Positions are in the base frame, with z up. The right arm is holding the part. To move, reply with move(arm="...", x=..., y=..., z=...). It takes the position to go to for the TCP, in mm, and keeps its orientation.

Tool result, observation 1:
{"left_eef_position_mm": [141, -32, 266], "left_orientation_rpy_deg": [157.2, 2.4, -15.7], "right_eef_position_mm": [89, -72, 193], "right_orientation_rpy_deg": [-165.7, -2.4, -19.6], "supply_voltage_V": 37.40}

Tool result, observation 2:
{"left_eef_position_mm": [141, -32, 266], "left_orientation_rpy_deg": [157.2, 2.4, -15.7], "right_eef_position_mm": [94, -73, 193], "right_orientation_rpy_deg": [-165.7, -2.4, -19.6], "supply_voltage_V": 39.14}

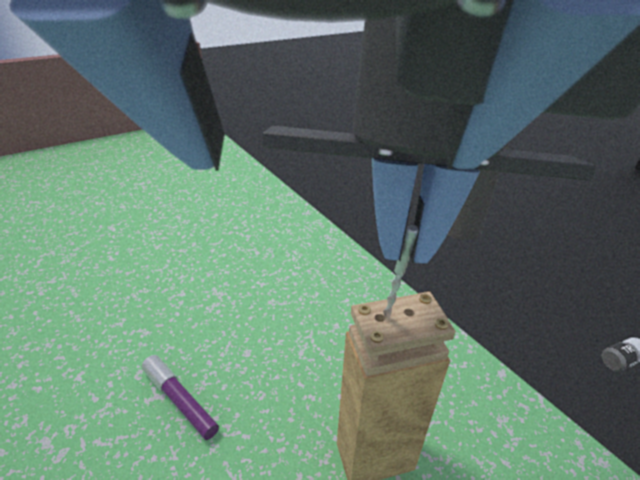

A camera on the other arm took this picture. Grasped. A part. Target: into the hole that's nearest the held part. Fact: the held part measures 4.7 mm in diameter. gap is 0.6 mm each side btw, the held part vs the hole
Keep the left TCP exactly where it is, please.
move(arm="left", x=141, y=-32, z=266)

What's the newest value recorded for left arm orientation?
[157.2, 2.4, -15.7]

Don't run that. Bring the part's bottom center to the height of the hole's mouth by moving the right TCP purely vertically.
move(arm="right", x=94, y=-73, z=191)

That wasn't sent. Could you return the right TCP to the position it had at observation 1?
move(arm="right", x=89, y=-72, z=193)
